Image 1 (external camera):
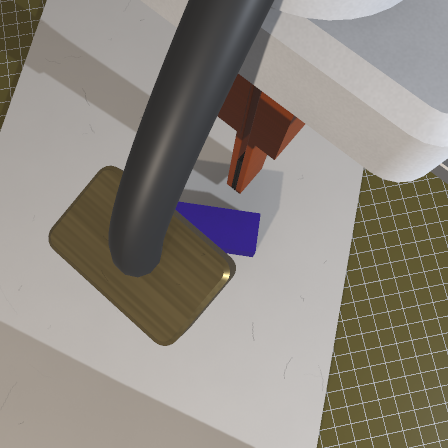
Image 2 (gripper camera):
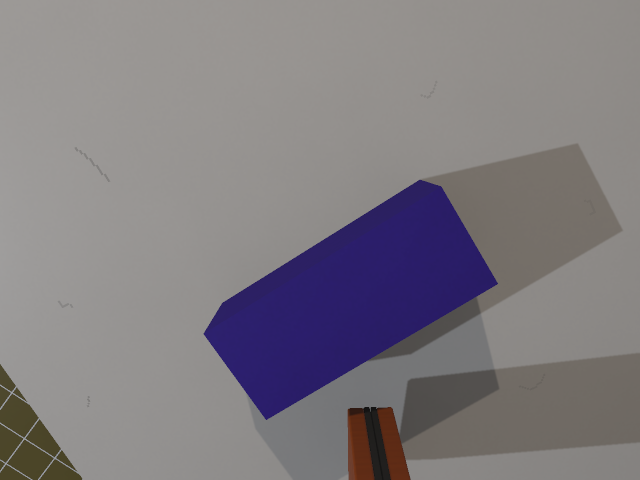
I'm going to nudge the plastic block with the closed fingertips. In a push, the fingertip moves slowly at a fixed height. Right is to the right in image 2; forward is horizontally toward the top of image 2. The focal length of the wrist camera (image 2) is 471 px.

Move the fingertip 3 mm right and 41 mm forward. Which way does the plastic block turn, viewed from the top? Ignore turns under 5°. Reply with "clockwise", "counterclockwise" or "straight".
counterclockwise

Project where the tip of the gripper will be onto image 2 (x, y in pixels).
(389, 268)

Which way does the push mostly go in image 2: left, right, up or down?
up

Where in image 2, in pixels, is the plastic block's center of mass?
(346, 294)

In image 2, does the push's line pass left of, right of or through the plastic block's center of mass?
Right of it
